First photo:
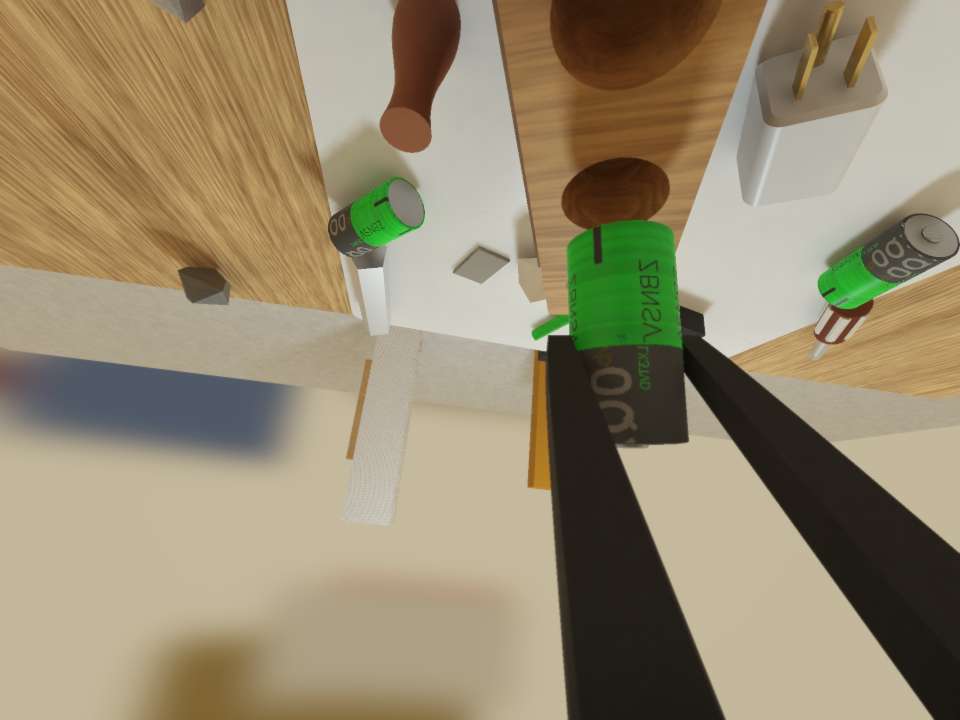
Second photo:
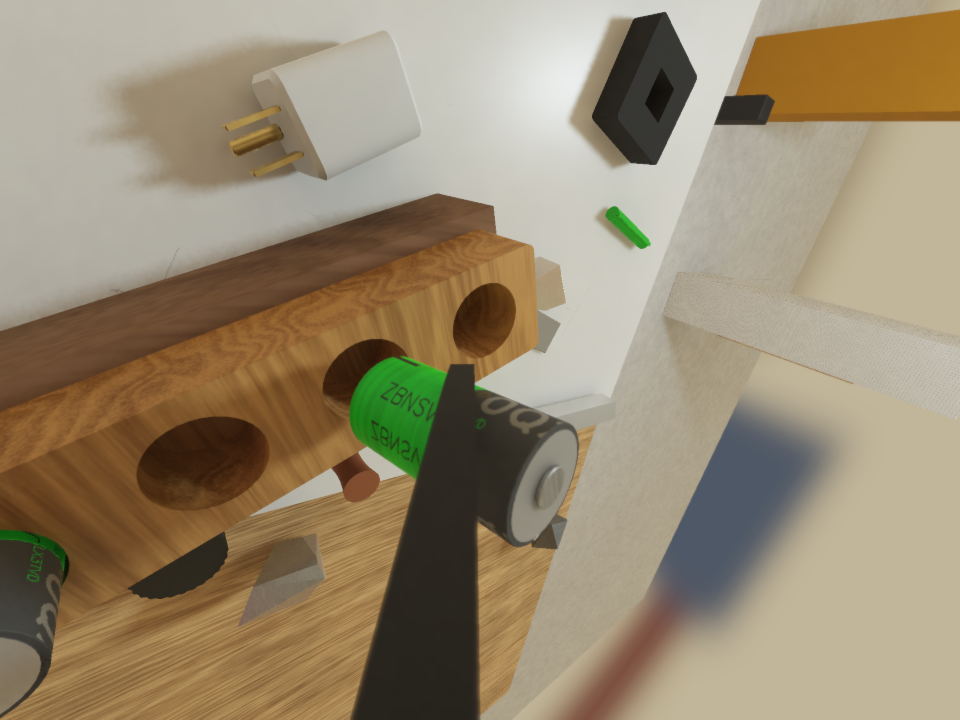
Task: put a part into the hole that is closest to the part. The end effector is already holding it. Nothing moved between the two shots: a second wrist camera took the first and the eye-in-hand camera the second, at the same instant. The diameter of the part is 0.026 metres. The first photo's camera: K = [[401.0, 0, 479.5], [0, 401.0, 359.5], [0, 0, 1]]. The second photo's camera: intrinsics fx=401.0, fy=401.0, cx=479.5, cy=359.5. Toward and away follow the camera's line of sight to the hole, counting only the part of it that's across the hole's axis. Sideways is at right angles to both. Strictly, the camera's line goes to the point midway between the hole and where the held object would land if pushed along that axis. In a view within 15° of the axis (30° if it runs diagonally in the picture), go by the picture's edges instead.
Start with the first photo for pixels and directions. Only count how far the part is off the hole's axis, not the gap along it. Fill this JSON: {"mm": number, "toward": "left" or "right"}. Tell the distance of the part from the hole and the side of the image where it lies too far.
{"mm": 0.9, "toward": "right"}
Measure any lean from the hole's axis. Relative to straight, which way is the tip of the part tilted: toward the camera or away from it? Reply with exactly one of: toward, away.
toward
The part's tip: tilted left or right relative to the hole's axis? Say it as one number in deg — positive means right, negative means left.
-1
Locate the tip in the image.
(618, 243)
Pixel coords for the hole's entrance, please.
(613, 199)
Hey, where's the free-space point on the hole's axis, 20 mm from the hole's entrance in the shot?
(614, 262)
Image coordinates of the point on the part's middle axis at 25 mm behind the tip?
(622, 339)
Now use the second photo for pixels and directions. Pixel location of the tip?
(390, 401)
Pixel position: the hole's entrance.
(369, 381)
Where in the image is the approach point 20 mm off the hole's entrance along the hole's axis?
(401, 415)
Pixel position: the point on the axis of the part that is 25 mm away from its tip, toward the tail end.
(456, 437)
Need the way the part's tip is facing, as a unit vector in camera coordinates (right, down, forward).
[-0.75, -0.27, 0.60]
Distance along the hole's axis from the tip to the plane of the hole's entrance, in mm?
14.2 mm
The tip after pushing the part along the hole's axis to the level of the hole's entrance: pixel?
(369, 379)
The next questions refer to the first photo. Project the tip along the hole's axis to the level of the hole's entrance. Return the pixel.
(617, 199)
